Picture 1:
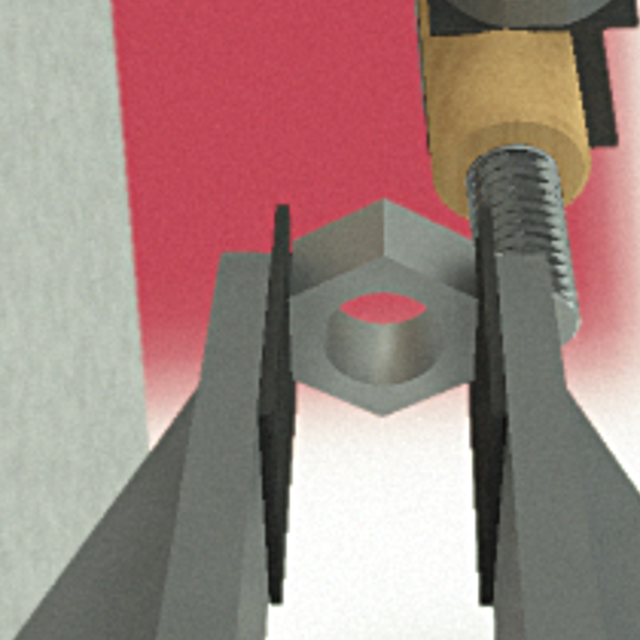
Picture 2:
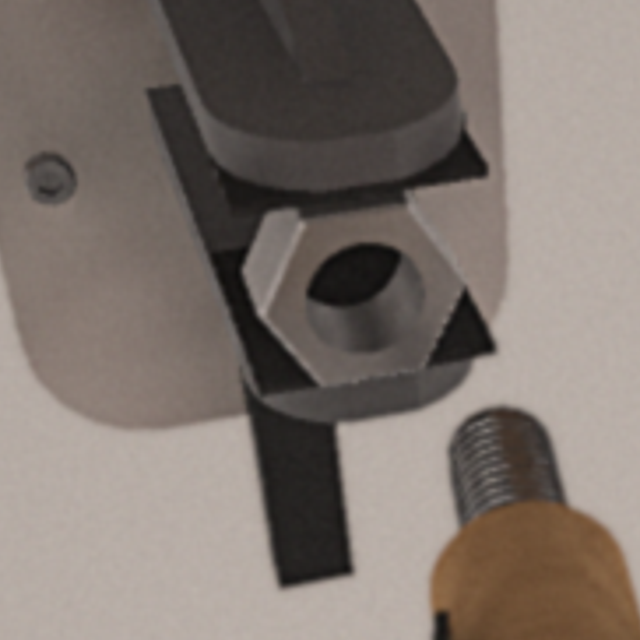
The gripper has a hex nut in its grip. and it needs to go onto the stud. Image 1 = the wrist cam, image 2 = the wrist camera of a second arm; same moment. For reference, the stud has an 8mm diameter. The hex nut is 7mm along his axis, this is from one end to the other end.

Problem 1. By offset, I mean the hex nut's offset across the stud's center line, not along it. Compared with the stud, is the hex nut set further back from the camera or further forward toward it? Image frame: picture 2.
Further forward

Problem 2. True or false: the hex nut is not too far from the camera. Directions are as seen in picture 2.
True

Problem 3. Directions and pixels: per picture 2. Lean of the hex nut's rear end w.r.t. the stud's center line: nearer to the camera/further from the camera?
Nearer

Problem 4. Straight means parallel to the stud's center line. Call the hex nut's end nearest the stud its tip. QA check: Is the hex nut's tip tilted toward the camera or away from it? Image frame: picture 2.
The tip is tilted 3° away from the camera.

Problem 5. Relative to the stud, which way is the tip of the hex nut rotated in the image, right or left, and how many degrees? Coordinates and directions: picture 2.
Right, 9 degrees

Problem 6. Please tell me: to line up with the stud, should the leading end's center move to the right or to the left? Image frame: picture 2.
Right

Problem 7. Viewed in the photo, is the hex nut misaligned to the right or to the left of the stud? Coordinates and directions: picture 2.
Left
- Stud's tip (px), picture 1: (530, 327)
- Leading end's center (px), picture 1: (383, 279)
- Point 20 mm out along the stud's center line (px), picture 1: (557, 543)
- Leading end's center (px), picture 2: (365, 299)
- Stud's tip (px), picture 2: (499, 450)
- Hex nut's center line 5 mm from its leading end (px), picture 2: (349, 265)
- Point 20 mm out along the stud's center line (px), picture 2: (471, 321)
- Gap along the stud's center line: 2.3 mm
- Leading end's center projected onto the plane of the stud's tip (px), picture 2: (367, 315)
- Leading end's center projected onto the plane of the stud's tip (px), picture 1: (382, 255)

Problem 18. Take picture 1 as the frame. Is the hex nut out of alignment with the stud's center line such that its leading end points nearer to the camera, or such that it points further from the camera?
Further
